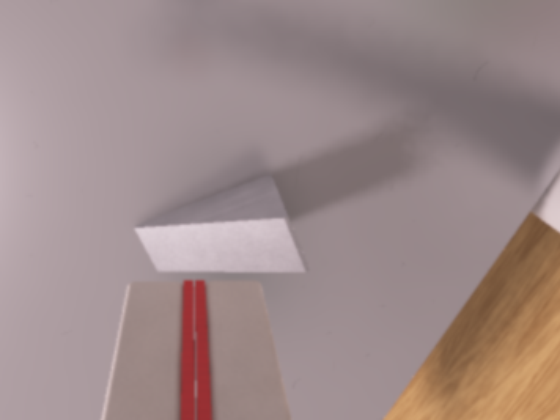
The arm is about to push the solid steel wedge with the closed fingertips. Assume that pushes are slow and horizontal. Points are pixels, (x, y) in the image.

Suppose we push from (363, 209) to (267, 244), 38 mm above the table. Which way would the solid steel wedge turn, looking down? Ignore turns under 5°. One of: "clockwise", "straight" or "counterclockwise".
straight
